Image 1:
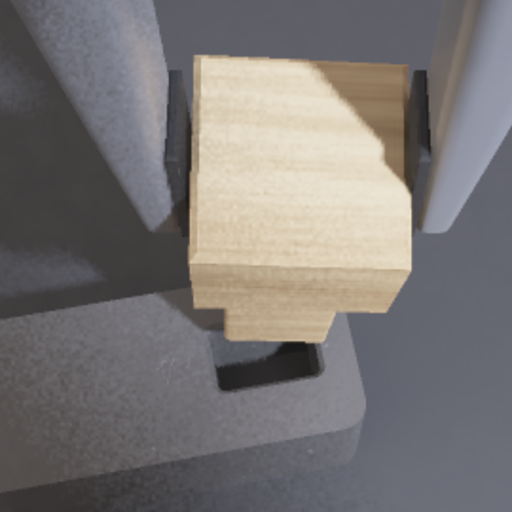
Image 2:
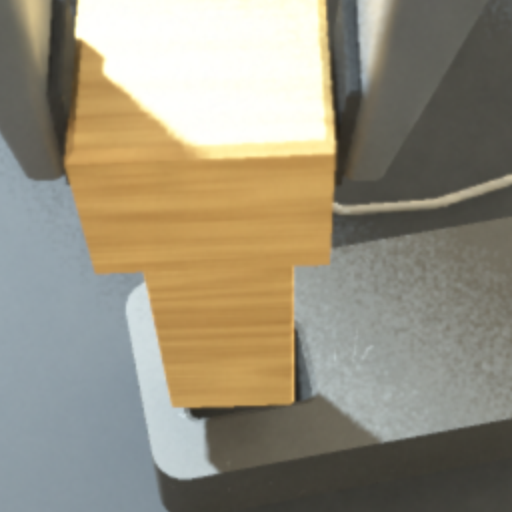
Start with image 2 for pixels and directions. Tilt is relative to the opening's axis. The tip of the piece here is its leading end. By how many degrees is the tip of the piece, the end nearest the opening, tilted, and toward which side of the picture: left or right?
5° to the right

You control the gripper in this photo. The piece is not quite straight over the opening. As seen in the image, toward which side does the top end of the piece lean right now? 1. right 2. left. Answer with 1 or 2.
2

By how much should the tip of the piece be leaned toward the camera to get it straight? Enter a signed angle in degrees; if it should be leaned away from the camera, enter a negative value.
-8°

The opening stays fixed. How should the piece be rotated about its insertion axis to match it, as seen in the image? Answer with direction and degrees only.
counterclockwise 11 degrees

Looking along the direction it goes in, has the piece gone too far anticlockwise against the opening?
No

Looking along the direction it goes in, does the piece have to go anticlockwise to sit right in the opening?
Yes

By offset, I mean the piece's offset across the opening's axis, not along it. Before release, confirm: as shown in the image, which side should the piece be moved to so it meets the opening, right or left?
Right

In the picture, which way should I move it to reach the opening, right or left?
right

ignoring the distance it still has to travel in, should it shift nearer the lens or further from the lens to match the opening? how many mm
further from the lens, 4.6 mm

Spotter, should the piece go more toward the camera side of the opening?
No
